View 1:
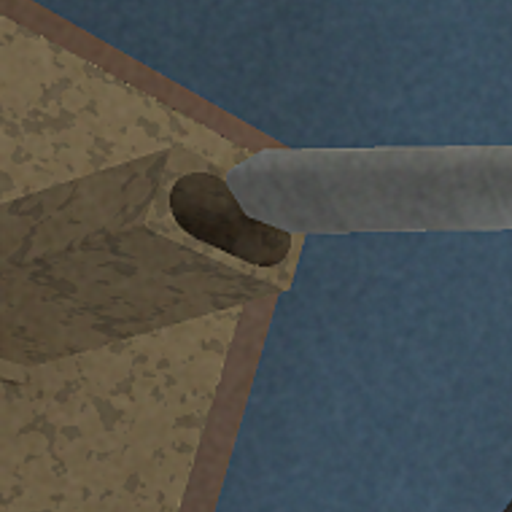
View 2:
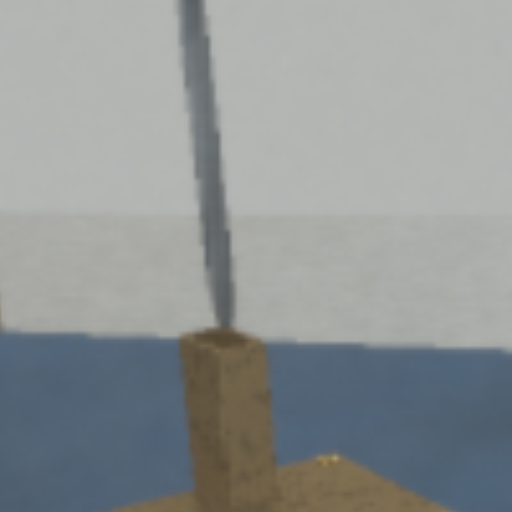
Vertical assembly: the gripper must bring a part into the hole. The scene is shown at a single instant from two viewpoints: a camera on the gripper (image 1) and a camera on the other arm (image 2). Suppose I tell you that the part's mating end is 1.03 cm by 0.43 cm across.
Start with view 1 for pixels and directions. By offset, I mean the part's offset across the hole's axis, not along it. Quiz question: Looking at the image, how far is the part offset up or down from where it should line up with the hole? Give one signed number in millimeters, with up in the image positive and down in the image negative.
+2.5 mm
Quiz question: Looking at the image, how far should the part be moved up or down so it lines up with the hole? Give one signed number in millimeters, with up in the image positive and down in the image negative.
-2.5 mm
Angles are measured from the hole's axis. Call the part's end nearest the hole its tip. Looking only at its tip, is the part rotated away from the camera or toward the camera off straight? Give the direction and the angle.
Toward the camera, 4.5°
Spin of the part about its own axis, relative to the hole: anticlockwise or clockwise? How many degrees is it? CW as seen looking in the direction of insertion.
21.4 deg clockwise
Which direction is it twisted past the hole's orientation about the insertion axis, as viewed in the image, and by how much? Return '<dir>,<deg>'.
clockwise,21.4
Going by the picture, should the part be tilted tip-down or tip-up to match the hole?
tip-down
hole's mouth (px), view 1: (233, 220)
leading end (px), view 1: (244, 192)
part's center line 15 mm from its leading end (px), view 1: (380, 190)
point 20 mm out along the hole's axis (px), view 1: (388, 171)
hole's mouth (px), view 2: (221, 338)
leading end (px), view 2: (224, 320)
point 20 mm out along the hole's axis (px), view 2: (211, 226)
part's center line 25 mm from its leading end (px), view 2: (210, 191)
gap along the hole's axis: 2.7 mm
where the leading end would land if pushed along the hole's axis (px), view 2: (226, 334)
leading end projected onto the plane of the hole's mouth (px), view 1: (223, 199)
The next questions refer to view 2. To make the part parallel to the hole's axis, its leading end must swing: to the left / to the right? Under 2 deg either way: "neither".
neither
